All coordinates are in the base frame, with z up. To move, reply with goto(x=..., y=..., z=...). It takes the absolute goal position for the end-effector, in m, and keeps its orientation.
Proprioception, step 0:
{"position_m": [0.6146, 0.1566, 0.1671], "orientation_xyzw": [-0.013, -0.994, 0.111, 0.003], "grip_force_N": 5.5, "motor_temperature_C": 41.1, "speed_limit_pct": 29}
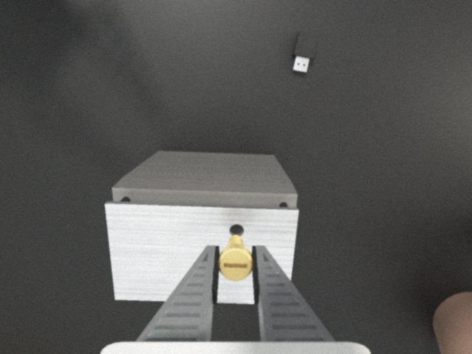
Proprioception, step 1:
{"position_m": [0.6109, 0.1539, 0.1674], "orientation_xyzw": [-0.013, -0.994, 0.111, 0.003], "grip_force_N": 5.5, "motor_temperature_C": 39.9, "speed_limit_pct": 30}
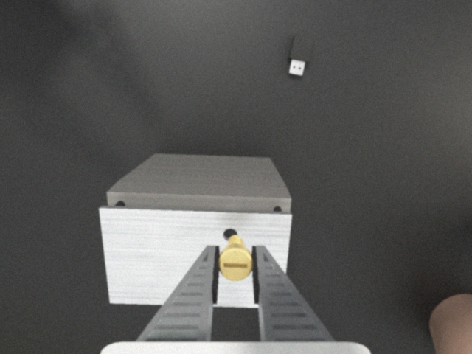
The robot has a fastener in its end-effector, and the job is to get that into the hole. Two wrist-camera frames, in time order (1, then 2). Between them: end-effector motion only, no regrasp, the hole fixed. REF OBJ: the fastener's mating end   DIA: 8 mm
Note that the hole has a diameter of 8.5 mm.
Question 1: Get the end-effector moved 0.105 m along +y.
goto(x=0.6109, y=0.2589, z=0.1674)
